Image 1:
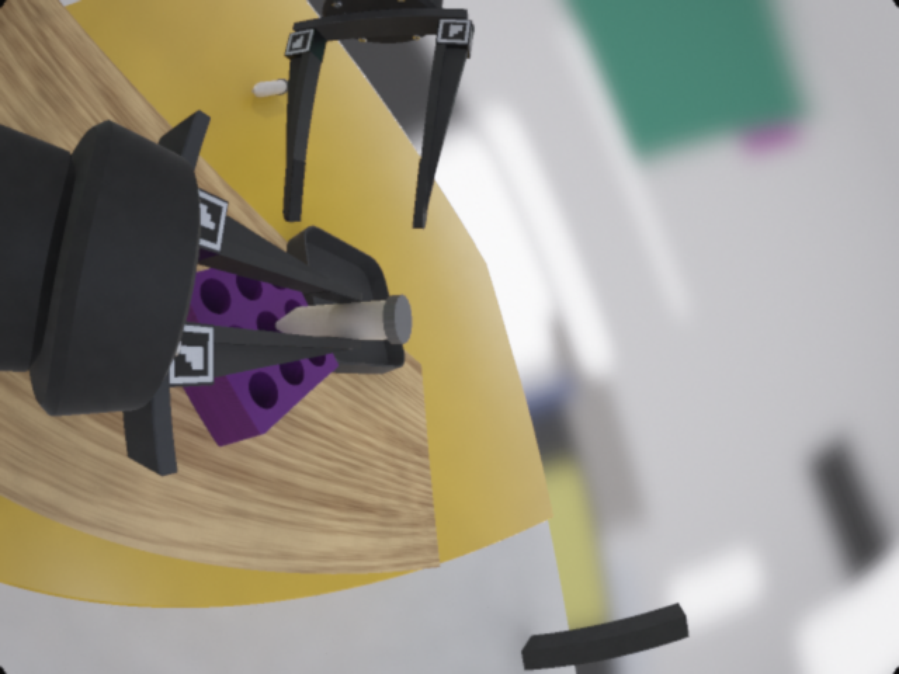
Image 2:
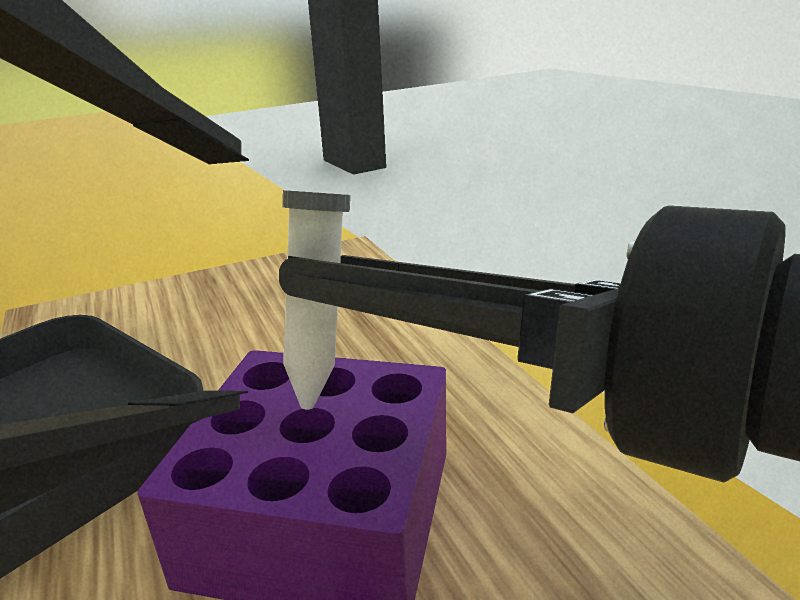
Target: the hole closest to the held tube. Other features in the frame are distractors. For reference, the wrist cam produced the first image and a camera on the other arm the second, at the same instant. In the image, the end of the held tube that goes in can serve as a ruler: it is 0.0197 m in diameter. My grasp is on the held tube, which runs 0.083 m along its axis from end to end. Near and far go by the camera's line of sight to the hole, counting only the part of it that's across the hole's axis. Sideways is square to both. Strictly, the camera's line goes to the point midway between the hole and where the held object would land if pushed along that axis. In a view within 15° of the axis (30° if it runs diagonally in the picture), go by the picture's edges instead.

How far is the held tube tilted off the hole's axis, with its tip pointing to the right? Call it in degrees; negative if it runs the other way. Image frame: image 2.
-9.8
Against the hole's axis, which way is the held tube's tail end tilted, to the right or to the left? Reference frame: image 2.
Right
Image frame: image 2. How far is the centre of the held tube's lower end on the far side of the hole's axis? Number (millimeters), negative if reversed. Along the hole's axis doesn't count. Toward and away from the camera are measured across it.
2
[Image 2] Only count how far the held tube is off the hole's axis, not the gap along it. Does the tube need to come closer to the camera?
Yes.
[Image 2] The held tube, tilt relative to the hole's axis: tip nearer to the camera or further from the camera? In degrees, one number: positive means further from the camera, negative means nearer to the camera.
-16.4
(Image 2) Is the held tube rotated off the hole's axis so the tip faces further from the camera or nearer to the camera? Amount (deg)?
Nearer, 16.4 degrees
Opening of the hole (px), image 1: (269, 327)
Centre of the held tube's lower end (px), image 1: (278, 325)
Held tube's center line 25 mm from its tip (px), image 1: (310, 323)
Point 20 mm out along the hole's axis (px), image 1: (290, 314)
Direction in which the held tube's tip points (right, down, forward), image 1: [-0.97, 0.02, 0.24]
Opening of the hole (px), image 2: (307, 424)
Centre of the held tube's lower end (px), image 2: (307, 407)
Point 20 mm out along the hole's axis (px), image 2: (301, 382)
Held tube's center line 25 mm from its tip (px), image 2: (310, 345)
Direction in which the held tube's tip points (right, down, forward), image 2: [-0.07, 0.98, 0.17]
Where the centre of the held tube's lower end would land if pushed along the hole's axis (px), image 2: (309, 421)
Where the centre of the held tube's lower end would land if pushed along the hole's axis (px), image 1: (271, 329)
